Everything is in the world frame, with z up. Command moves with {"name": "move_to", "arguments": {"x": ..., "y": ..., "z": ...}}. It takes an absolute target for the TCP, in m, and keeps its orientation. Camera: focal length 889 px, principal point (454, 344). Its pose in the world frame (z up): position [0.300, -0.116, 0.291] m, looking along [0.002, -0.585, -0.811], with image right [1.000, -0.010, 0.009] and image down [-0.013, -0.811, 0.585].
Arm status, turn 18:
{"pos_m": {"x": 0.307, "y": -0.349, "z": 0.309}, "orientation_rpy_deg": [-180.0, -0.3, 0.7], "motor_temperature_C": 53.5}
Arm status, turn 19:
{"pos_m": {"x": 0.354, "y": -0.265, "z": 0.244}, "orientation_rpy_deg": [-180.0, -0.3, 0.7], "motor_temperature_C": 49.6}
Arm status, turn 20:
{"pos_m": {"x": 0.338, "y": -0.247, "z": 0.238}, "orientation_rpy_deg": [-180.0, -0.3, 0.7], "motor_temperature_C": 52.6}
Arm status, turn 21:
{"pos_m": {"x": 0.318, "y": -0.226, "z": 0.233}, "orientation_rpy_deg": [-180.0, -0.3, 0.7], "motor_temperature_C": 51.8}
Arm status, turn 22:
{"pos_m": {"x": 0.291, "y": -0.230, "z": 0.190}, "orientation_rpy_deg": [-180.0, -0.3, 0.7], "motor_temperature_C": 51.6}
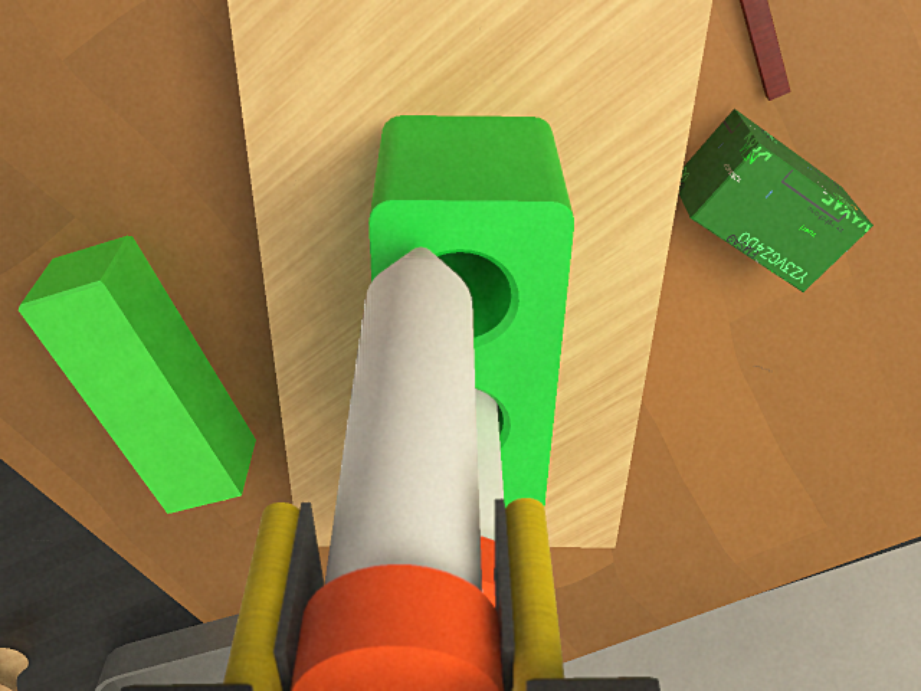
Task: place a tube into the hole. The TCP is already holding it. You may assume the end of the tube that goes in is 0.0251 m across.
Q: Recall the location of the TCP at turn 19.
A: {"x": 0.354, "y": -0.265, "z": 0.244}

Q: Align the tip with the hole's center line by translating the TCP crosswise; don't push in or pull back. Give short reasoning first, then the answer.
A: Now at {"x": 0.291, "y": -0.230, "z": 0.190}
Move by {"x": 0.010, "y": -0.017, "z": 0.000}
x: 0.291 + 0.010 = 0.301
y: -0.230 - 0.017 = -0.247
z: 0.190 + 0.000 = 0.190
=> {"name": "move_to", "arguments": {"x": 0.301, "y": -0.247, "z": 0.190}}
